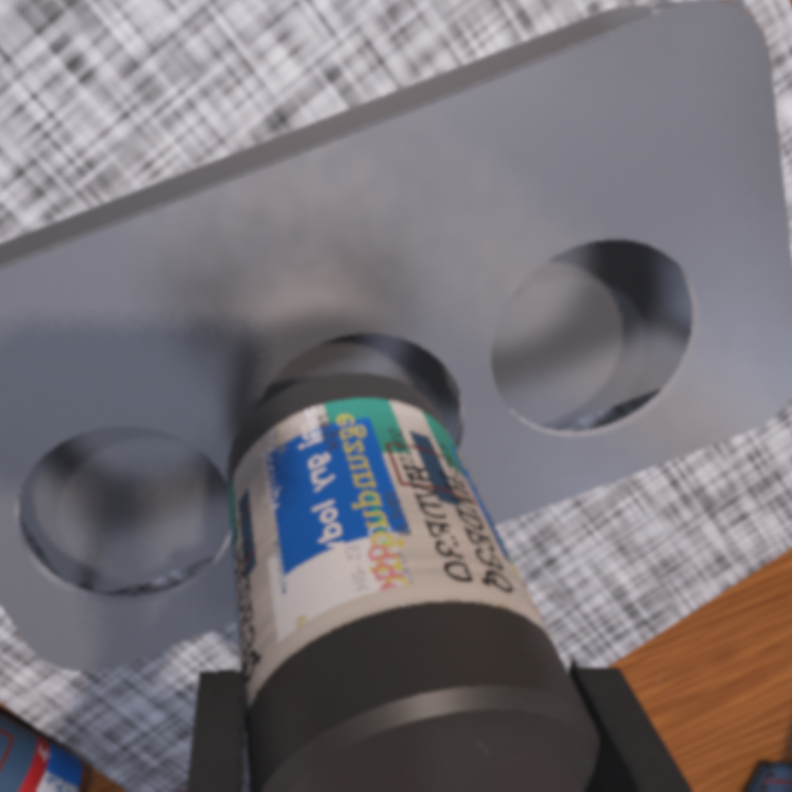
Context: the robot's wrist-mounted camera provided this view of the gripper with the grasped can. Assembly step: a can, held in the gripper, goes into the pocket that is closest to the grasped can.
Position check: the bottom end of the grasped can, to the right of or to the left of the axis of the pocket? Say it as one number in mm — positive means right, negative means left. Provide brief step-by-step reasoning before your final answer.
Leading end at [337, 457], pocket at [359, 431]
Gap along the axis ≈ 10.7 mm
Pushed straight in, it lands at [330, 434]
Its miss has a component of 28.6 px left
Scale that way ≈ 3.76 px/mm
Offset = 28.6 / 3.76 = 7.6 mm
Final answer: -7.6
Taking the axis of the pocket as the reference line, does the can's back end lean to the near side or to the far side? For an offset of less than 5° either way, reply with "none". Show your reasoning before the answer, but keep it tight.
If it were straight, the can would be seen about 36° from end-on
It's seen about 45° from end-on
Its back end leans 45 - 36 = 9° to the far side, so its leading end points to the near side
Final answer: Far side
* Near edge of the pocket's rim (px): [331, 339]
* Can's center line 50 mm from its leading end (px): [389, 647]
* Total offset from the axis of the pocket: 7.9 mm
